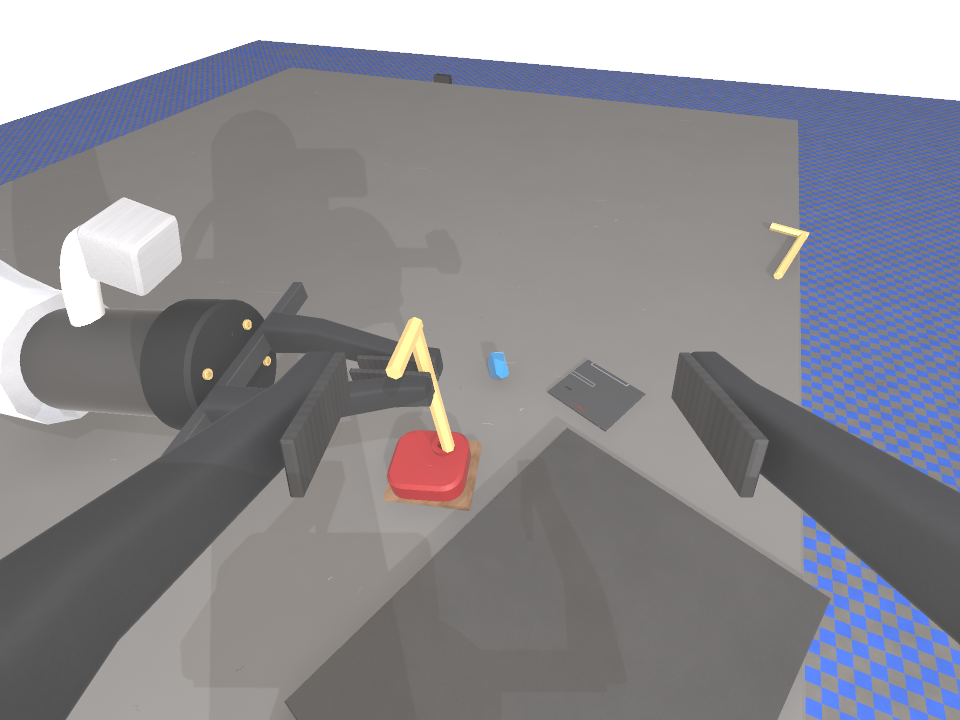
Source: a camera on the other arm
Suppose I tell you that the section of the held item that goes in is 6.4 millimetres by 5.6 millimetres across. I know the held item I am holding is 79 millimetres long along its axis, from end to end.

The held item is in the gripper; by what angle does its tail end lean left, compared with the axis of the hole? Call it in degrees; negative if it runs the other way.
1.4
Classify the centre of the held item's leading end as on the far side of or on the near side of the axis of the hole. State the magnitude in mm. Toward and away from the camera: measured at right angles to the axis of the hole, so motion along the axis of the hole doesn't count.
near side, 10.8 mm
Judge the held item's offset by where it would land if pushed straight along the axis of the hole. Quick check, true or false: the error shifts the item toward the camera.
True
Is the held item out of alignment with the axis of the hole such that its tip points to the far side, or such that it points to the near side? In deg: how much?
near side, 2.3°
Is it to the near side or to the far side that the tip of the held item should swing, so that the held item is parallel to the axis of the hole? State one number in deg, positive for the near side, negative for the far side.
-2.3
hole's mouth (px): (443, 443)
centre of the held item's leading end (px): (448, 448)
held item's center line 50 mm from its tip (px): (427, 374)
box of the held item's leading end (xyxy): [442, 443, 454, 453]
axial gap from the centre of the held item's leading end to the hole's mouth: 9.0 mm
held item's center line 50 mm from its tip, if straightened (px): (430, 377)
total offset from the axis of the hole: 11.0 mm
